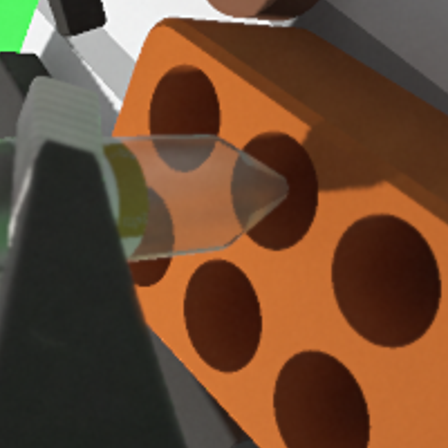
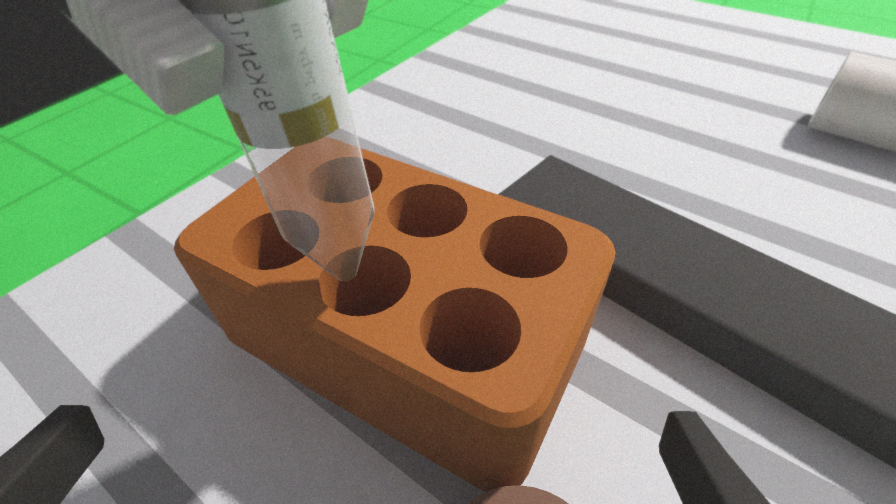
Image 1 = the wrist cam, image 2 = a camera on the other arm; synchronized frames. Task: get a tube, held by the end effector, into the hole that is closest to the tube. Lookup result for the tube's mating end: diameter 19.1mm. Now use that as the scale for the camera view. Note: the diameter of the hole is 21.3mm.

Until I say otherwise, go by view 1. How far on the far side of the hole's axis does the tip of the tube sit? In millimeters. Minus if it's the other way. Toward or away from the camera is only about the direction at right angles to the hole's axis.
-3.7
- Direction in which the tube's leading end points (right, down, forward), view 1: [0.79, -0.01, 0.62]
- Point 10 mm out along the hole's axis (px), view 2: (357, 248)
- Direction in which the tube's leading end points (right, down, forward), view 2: [0.08, 0.70, 0.71]
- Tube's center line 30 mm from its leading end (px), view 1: (150, 196)
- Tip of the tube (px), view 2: (346, 273)

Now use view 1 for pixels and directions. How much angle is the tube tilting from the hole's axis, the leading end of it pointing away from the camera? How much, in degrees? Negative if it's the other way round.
3

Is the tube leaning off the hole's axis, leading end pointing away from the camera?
Yes
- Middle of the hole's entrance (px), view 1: (272, 190)
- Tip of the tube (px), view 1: (277, 188)
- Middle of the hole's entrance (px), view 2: (364, 278)
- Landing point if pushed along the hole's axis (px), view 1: (287, 187)
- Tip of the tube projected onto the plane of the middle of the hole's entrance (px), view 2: (348, 280)
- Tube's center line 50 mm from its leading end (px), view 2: (271, 52)
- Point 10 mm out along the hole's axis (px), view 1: (231, 192)

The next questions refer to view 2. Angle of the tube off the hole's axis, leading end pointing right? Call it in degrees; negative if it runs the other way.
3

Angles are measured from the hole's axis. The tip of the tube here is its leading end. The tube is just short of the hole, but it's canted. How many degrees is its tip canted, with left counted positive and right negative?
-3°
